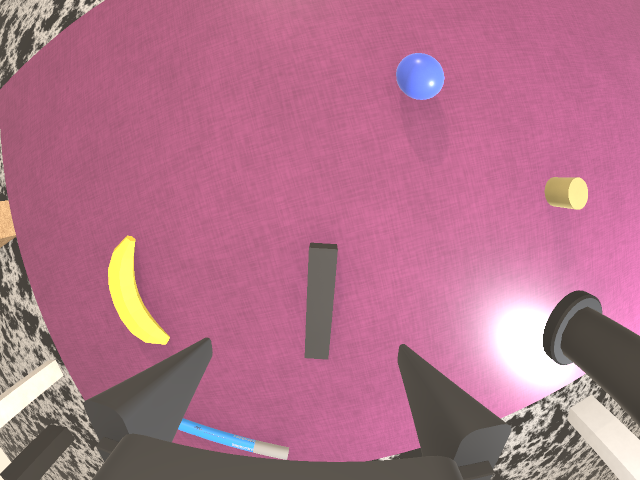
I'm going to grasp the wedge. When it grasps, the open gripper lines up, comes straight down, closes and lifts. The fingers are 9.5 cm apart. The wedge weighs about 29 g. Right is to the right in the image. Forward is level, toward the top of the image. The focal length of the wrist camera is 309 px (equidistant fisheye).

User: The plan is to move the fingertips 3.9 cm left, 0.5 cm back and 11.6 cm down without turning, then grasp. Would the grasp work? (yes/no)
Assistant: no

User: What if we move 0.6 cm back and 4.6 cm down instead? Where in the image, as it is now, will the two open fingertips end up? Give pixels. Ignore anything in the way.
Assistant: [236, 321] and [382, 325]

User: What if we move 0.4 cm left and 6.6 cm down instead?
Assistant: [238, 301] and [373, 304]

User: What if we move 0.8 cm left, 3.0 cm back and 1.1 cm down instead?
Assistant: [212, 379] and [374, 387]

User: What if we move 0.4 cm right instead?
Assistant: [219, 347] and [406, 352]
